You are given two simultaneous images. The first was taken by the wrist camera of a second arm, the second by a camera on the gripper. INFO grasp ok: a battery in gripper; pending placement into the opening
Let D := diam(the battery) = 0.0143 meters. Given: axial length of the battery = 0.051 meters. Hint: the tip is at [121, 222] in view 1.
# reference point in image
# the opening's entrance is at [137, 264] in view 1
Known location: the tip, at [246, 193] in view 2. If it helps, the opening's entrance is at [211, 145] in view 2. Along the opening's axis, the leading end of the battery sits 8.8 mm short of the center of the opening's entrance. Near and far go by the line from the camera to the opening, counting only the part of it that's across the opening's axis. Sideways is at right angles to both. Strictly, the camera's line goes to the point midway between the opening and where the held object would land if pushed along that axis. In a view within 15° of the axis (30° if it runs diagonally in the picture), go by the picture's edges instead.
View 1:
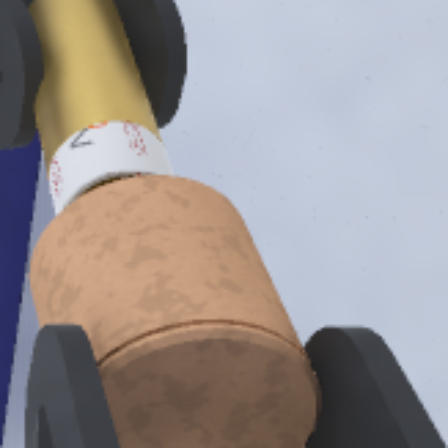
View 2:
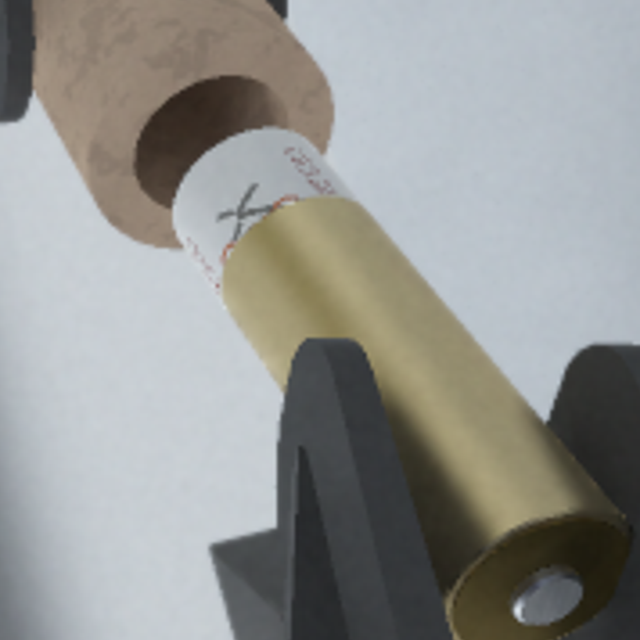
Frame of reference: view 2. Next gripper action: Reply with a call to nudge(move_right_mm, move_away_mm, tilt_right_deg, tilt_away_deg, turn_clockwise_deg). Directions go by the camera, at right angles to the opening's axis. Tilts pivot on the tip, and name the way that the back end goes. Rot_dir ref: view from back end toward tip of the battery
nudge(-0.2, 0.3, -2, -1, 0)
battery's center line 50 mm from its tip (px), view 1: [68, 28]
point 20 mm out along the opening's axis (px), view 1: [104, 168]
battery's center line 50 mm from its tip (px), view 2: [541, 588]
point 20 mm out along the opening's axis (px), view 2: [293, 268]
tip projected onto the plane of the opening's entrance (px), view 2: [211, 142]
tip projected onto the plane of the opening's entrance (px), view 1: [137, 266]
